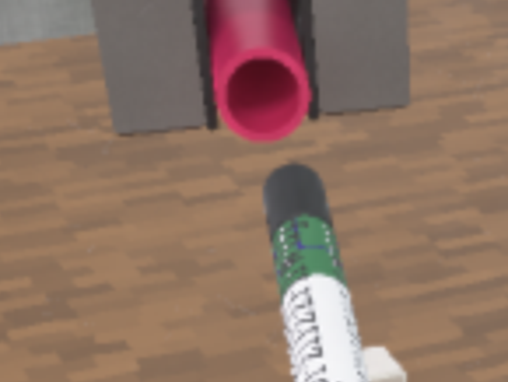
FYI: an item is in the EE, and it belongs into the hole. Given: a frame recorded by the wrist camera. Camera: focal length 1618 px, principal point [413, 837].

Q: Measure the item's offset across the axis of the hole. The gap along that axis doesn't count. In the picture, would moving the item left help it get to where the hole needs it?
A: Yes
